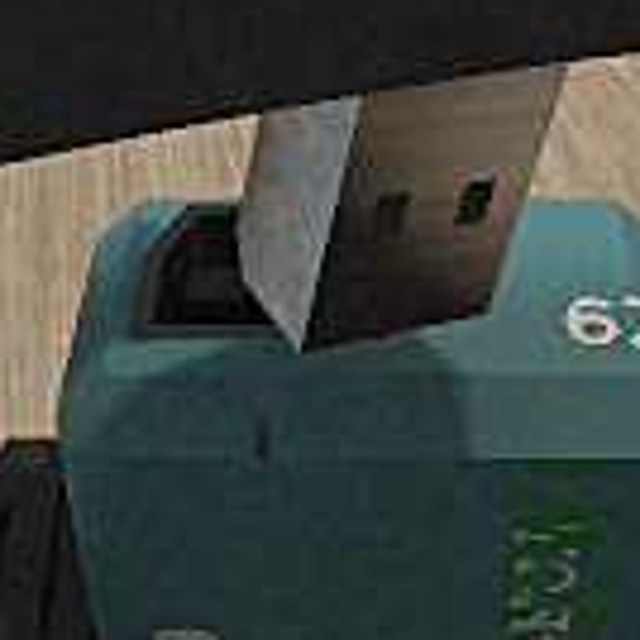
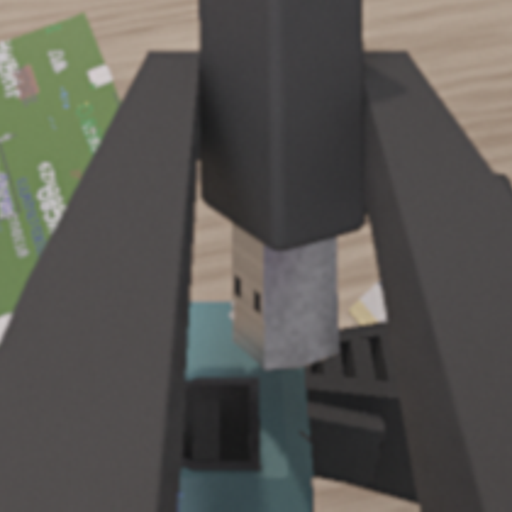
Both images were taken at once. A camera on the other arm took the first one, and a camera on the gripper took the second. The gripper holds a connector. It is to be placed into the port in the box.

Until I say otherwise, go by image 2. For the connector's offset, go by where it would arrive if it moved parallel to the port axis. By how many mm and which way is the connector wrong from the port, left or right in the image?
7.0 mm right

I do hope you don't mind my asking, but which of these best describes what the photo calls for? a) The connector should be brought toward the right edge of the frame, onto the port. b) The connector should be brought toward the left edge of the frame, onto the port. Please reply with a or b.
b

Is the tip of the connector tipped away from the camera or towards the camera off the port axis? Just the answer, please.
towards

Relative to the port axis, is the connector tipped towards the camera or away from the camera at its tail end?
away

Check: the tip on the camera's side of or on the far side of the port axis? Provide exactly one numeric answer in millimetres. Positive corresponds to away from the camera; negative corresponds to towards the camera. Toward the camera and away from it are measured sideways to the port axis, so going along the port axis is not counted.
3.7

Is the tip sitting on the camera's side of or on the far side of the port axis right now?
far side

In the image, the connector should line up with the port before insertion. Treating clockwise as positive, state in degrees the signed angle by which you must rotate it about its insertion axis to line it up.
+31°

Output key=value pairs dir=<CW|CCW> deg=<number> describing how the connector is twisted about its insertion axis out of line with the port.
dir=CCW deg=31

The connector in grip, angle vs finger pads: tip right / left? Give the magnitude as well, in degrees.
0°
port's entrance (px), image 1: x=262, y=267
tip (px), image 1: x=345, y=277
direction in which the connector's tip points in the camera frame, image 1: [-0.22, 0.68, 0.70]
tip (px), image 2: x=281, y=346
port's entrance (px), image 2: x=206, y=421
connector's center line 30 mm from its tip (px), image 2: x=277, y=21
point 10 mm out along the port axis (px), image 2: x=204, y=322
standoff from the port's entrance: 4.6 mm
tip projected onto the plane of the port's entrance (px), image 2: x=281, y=390
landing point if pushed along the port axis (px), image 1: x=347, y=371
